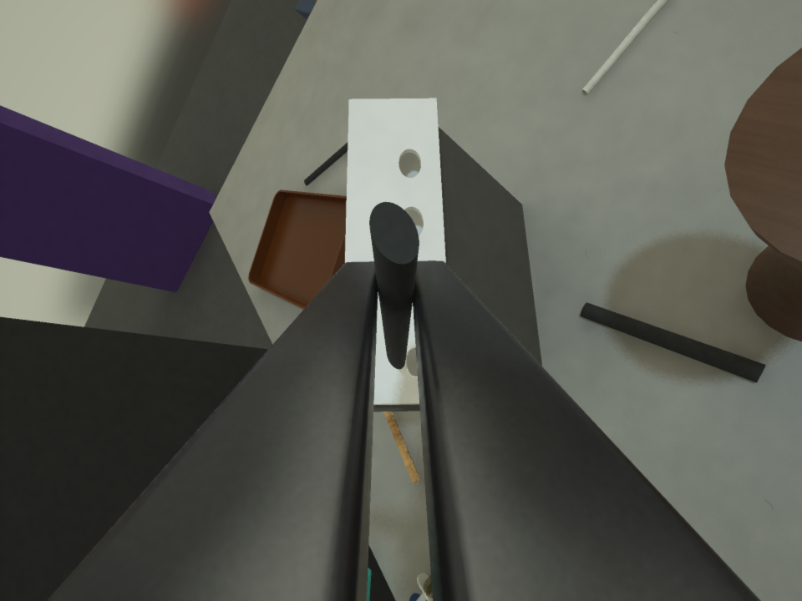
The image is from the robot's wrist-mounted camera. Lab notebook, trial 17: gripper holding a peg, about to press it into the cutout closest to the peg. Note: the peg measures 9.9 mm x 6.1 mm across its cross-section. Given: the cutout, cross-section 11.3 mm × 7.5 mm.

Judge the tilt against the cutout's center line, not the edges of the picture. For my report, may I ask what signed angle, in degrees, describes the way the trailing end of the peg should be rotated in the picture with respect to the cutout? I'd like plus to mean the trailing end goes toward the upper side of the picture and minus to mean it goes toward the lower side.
-3°
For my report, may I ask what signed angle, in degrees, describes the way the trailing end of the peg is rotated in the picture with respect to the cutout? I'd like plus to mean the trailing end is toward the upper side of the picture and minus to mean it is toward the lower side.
+3°
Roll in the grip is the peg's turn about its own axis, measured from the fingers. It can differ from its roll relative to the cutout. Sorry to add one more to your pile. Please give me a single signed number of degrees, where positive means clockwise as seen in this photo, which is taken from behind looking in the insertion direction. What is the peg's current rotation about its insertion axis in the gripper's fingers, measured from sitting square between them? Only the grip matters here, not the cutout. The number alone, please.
-21
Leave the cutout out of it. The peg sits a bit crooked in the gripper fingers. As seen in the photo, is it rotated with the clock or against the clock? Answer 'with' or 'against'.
against
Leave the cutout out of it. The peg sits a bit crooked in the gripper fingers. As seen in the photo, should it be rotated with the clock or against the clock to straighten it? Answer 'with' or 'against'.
with
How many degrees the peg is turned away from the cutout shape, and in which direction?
21° counterclockwise
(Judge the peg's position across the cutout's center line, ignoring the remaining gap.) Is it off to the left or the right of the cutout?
left
